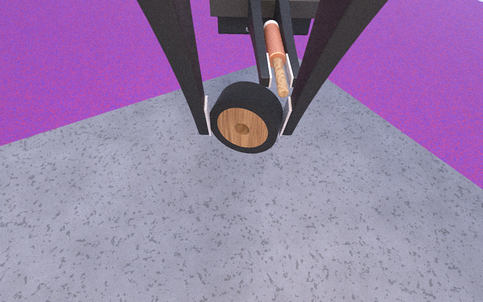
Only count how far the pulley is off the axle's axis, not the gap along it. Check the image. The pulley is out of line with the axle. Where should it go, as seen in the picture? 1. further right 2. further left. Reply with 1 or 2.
1
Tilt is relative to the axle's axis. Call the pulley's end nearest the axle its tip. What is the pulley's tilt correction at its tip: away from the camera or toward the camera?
The tip needs 4° toward the camera.
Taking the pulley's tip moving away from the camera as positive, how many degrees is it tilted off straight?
4°
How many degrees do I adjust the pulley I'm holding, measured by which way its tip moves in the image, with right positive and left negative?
-17°
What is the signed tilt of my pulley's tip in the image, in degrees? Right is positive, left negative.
17°
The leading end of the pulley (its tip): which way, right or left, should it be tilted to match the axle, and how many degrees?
Left, 17°
